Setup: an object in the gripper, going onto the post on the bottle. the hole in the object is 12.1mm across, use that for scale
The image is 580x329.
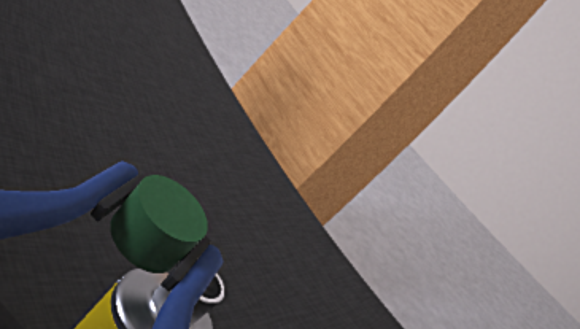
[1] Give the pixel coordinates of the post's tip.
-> (203, 280)
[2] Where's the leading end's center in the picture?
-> (143, 241)
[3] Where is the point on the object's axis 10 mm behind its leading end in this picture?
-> (167, 214)
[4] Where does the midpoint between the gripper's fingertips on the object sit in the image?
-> (170, 213)
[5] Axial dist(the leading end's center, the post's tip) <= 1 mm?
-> yes
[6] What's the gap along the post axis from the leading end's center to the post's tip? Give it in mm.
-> 0.2 mm
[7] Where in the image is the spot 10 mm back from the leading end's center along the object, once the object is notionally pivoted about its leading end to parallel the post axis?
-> (167, 214)
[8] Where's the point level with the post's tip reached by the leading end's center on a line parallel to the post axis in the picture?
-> (143, 241)
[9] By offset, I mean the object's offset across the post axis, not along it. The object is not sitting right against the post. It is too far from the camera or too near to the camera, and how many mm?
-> Too near to the camera, by 4.7 mm.
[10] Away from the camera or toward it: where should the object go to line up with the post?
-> Away from it
